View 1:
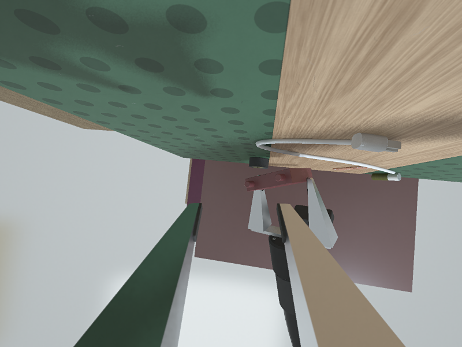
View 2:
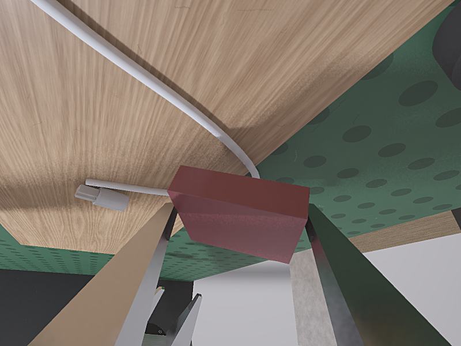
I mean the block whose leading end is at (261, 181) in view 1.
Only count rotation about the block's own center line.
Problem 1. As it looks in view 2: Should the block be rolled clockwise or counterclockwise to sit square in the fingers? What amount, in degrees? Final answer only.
14° counterclockwise
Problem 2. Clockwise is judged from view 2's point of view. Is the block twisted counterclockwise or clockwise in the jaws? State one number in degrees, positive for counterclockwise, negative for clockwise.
-14
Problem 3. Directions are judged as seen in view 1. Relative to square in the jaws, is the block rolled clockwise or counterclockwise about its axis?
counterclockwise
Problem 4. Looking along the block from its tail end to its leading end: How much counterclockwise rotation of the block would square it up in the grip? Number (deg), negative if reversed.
+14
